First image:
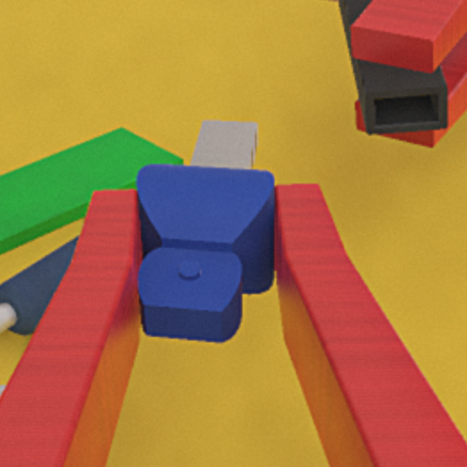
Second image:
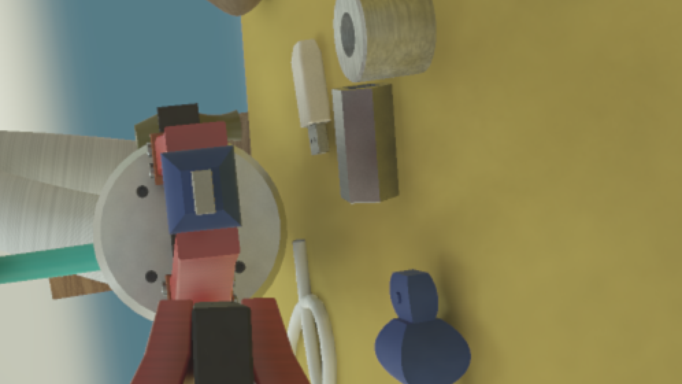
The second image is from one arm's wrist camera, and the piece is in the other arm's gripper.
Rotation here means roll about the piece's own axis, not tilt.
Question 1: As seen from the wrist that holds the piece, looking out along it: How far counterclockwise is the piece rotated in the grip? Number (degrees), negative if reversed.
0
